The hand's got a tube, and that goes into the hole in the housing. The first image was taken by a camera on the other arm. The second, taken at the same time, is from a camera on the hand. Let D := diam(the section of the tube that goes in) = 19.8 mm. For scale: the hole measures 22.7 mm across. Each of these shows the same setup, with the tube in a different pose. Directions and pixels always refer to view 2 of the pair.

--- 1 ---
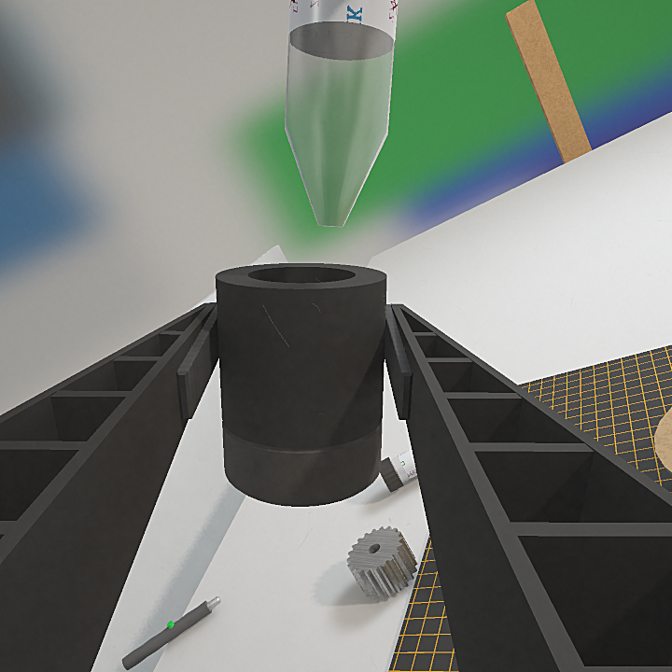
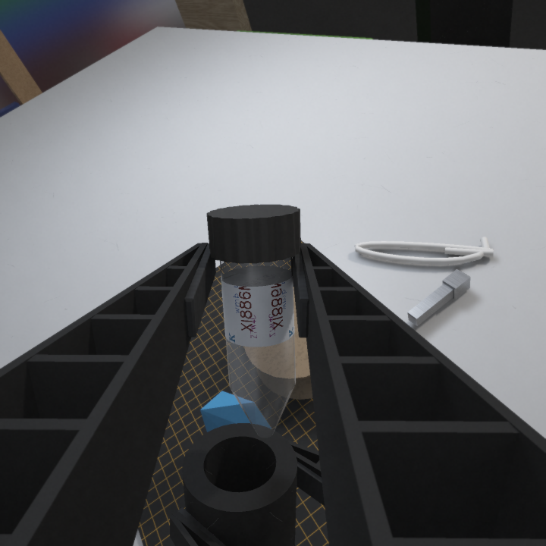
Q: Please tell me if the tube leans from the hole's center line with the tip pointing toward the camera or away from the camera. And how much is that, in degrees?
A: 6° toward
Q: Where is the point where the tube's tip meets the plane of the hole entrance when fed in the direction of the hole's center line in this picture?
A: [265, 458]

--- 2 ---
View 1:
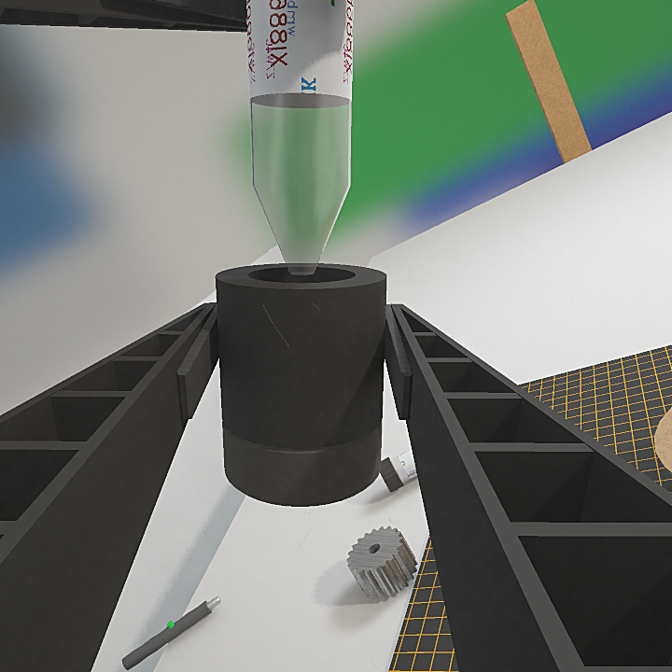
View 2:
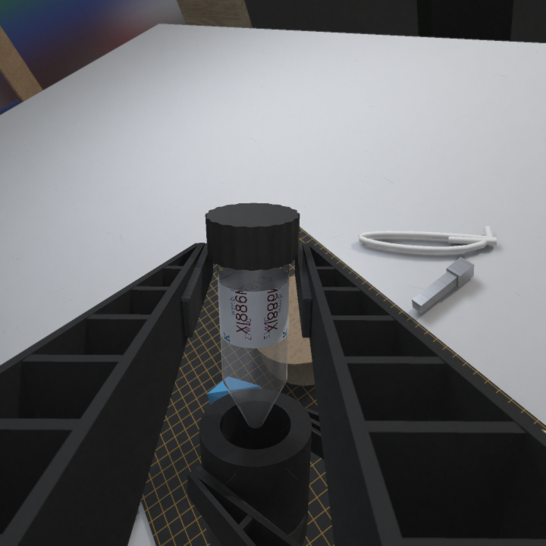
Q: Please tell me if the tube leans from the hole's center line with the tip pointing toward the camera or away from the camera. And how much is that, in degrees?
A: 0°
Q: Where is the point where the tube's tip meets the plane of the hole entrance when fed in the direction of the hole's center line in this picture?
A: [255, 423]

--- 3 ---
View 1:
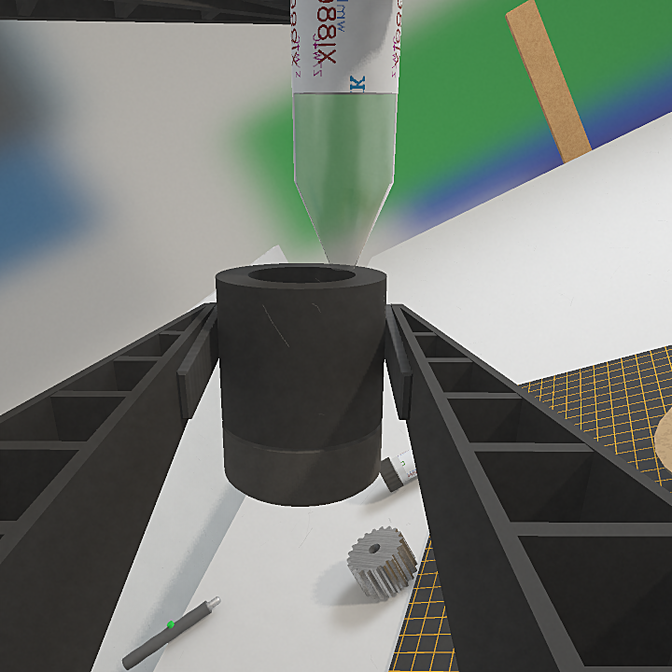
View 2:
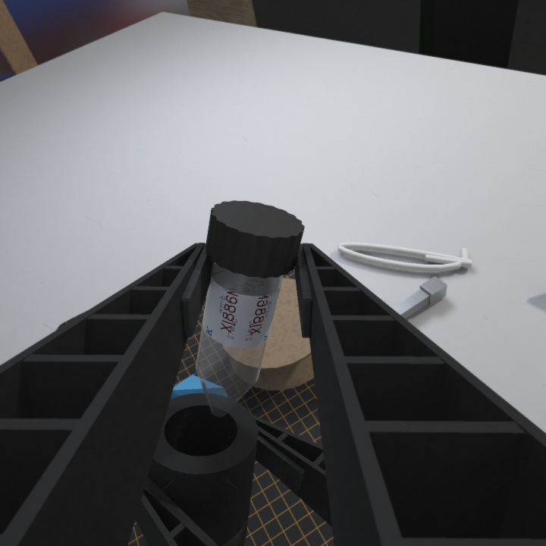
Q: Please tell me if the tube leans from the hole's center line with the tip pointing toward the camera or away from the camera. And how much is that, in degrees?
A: 5° away
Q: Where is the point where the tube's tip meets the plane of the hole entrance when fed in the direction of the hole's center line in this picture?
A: [218, 414]
